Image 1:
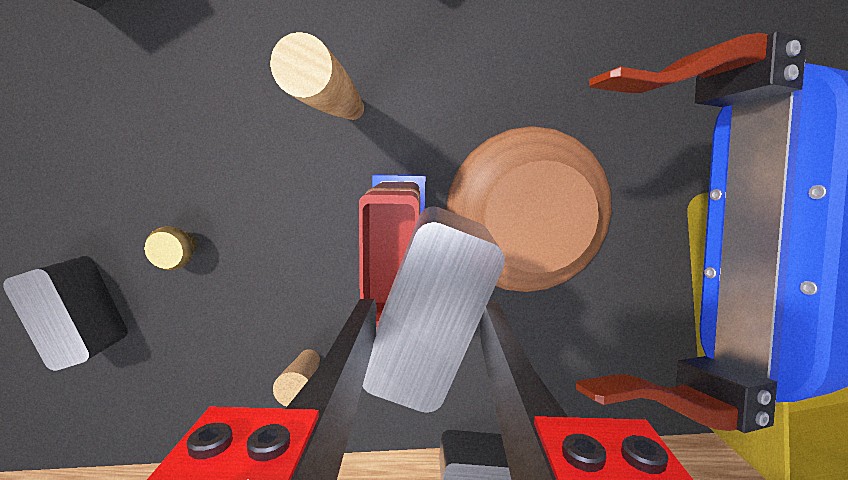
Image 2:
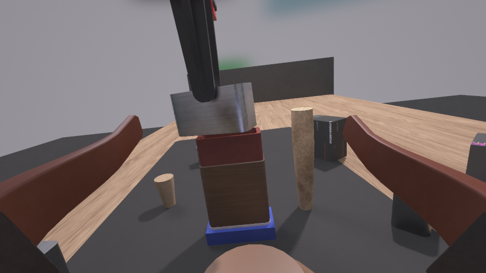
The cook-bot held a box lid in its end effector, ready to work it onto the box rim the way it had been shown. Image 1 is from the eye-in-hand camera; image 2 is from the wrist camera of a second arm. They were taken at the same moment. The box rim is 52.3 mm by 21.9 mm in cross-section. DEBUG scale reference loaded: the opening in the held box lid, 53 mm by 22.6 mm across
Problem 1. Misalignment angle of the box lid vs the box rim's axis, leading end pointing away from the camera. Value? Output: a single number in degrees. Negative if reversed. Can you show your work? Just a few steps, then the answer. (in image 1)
If it were straight, the box lid would be seen about 18° from end-on
It's seen about 20° from end-on
Its tail end leans 20 - 18 = 2° farther from the camera, so its leading end points closer to the camera
Answer: -2
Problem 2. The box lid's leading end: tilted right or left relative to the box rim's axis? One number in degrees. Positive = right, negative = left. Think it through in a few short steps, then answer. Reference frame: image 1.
Leading end at (430, 286)
30 mm back along its center line: (429, 321)
If it were straight, that would be at (433, 318)
The difference has a component of 3.6 px left
At about 3.41 px/mm, that's 3.6 / 3.41 = 1.1 mm
Its tail end leans asin(1.1 / 30) = 2° that way, so its leading end points right
Answer: 2
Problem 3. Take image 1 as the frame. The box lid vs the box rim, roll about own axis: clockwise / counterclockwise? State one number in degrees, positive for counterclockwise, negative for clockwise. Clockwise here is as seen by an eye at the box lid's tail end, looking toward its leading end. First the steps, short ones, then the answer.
Across its leading end, its midline runs from (396, 274) to (463, 299)
Matched to the box rim, that would run from (394, 285) to (466, 287)
So it's rolled about 20° clockwise
Answer: -20
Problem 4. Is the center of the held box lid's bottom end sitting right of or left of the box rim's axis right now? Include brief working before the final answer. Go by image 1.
Leading end at (430, 286), box rim at (388, 264)
Gap along the axis ≈ 6.8 mm
Pushed straight on, it lands at (429, 281)
Its miss has a component of 42.3 px right
Scale that way ≈ 2.63 px/mm
Offset = 42.3 / 2.63 = 16.1 mm
Answer: right
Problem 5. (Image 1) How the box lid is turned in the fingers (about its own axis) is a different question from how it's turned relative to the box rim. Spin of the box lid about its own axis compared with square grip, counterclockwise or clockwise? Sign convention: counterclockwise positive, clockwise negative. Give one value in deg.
-20
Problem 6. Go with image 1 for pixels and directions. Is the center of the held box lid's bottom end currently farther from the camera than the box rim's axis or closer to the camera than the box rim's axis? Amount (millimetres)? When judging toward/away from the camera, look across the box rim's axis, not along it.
5.5 mm farther
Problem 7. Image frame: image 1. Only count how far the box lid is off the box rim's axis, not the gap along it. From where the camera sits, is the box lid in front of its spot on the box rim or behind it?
behind
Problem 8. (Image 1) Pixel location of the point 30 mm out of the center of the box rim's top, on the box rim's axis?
(381, 289)
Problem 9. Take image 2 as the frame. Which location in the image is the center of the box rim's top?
(228, 133)
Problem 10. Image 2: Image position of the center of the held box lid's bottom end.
(217, 130)
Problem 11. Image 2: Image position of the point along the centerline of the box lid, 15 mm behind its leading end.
(214, 110)
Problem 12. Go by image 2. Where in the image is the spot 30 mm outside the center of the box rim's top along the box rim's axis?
(223, 96)
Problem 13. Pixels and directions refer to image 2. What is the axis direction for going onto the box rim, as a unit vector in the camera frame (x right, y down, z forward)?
[0.11, 0.96, 0.25]
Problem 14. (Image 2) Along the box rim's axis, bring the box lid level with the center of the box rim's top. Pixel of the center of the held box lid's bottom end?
(218, 139)
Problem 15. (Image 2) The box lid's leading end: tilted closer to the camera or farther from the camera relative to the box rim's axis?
closer
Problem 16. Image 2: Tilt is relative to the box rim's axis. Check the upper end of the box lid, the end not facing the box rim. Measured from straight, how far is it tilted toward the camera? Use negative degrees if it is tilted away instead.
-2°
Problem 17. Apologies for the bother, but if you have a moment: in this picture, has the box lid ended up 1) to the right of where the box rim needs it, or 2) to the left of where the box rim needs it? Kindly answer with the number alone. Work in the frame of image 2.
2
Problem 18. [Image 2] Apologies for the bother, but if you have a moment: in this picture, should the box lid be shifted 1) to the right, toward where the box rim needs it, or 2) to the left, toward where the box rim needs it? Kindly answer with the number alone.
1
